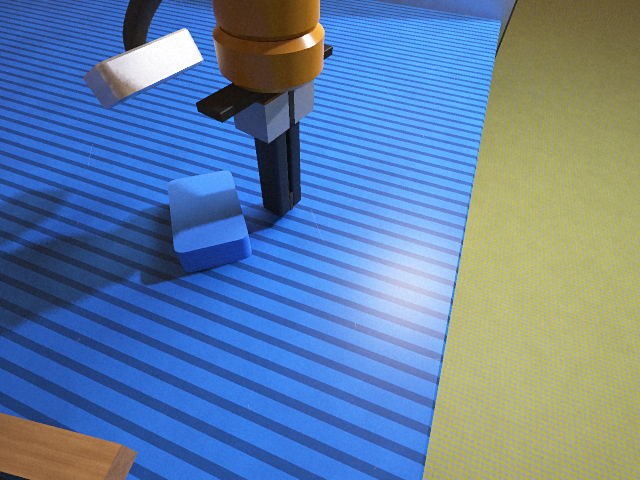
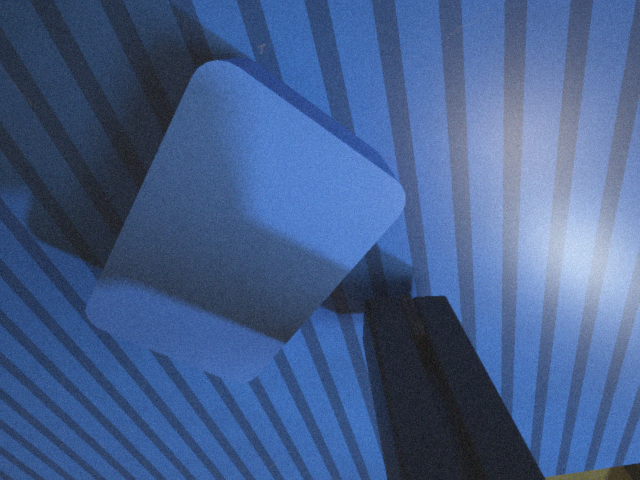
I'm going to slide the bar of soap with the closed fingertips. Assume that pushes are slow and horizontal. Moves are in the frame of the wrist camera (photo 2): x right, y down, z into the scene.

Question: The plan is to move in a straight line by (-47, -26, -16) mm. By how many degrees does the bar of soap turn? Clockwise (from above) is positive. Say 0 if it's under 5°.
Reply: 0

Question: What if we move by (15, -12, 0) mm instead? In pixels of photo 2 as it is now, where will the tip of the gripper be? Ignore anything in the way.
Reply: (444, 282)
